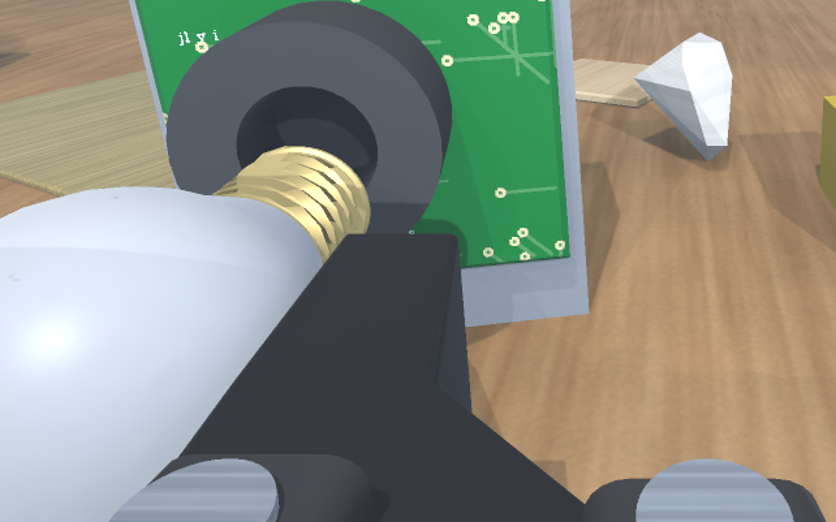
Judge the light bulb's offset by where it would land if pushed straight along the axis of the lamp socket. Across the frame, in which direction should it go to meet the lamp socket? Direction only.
left

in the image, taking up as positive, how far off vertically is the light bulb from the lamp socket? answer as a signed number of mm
-3 mm

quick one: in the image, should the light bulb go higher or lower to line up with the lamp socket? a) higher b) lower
a

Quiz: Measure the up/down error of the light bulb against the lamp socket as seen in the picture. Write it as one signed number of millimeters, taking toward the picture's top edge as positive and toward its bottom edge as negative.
-3 mm

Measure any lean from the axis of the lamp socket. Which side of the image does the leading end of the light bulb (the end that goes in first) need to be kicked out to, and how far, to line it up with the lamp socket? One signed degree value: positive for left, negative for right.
8°

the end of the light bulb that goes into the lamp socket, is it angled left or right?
right
